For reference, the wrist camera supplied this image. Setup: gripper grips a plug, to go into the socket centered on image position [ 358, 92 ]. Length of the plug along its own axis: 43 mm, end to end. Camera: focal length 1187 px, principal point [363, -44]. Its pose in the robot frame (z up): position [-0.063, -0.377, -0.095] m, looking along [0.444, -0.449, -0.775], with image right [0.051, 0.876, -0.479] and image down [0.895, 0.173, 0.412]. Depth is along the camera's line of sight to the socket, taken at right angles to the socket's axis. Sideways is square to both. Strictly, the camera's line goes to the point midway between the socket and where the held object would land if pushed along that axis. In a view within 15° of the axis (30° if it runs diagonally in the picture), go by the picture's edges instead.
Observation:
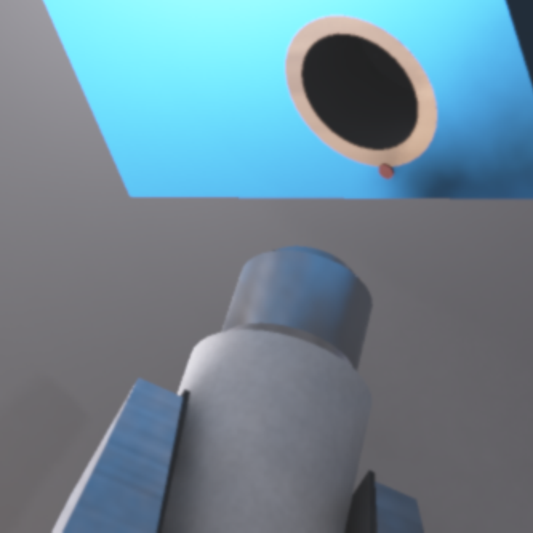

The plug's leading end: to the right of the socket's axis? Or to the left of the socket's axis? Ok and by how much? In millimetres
10.0 mm right
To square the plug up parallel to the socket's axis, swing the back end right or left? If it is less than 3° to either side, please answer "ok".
left
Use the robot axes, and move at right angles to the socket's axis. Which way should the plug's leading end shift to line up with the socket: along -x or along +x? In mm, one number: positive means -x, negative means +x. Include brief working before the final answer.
Move right ≈ -10.0 mm, along [0.58, 0.81, 0.00]
Move to the far side ≈ -14.7 mm, along [0.81, -0.58, 0.00]
x: -10.0 × 0.58 + -14.7 × 0.81 = -17.7 mm
Answer: +17.7
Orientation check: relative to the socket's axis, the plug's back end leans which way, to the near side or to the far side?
far side
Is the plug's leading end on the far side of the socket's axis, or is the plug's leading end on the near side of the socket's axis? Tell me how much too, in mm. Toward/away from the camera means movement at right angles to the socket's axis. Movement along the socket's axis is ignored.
14.7 mm to the far side
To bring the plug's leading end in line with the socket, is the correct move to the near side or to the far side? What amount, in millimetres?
14.7 mm to the near side
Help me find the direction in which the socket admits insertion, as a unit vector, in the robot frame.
[0.00, 0.00, -1.00]
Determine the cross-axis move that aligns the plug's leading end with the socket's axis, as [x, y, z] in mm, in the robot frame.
[-17.8, 0.4, 0.0]
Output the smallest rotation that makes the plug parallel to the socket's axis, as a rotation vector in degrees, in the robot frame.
[15, -14, 0]
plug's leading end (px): [311, 274]
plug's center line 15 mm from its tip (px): [277, 392]
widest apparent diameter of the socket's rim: 134 px
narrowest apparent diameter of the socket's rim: 97 px
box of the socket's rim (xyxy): [301, 33, 418, 149]
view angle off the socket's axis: 44°
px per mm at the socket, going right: 8.4
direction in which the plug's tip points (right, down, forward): [0.20, -0.65, 0.74]
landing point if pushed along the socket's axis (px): [363, 211]
